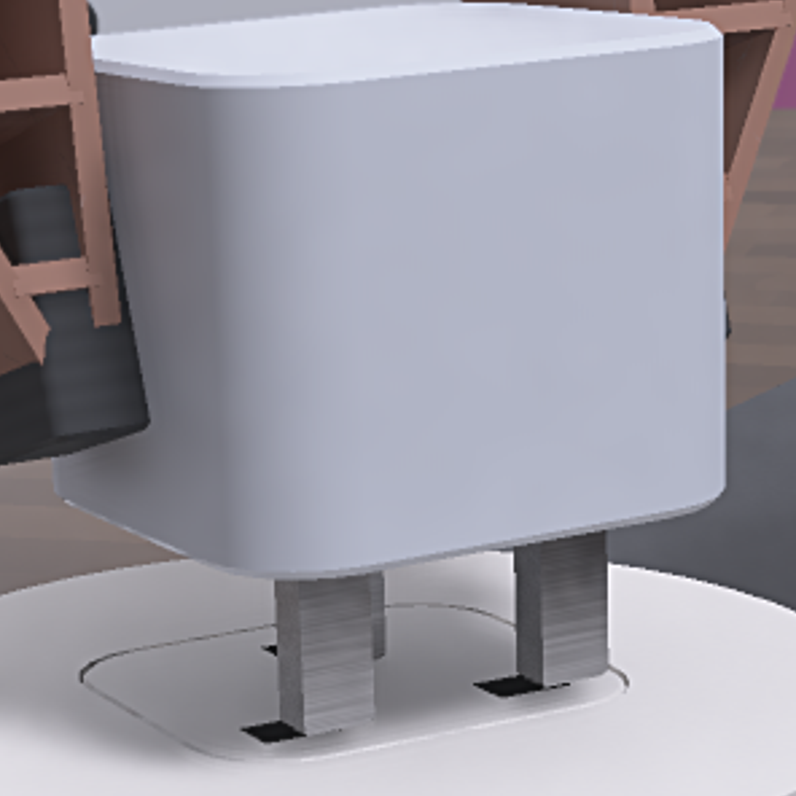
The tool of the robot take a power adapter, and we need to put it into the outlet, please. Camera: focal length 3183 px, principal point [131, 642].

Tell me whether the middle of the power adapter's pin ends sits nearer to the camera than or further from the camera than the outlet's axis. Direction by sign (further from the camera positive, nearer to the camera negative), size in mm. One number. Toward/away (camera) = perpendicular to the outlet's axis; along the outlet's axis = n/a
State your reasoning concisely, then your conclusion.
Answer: Tip at [387, 673], outlet at [350, 677]
Gap along the axis ≈ 1.8 mm
Pushed straight in, it lands at [387, 693]
Its miss has a component of 17.0 px nearer to the camera
Scale that way ≈ 3.59 px/mm
Offset = 17.0 / 3.59 = 4.7 mm
Answer: -4.7
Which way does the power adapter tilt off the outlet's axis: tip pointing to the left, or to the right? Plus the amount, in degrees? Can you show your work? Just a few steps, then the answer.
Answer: Tip at [387, 673]
50 mm back along its center line: [366, 64]
If it were straight, that would be at [377, 64]
The difference has a component of 11.4 px to the left
At about 12.78 px/mm, that's 11.4 / 12.78 = 0.9 mm
Its top leans asin(0.9 / 50) = 1° that way, so its tip points to the right
Answer: Right, 1°
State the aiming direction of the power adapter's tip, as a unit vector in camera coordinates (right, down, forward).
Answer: [0.05, 0.96, 0.27]
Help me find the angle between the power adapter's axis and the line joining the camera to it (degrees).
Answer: 73°
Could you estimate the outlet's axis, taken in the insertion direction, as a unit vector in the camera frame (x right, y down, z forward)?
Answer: [0.04, 0.96, 0.29]
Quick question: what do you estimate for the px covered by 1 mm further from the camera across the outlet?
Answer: 3.5
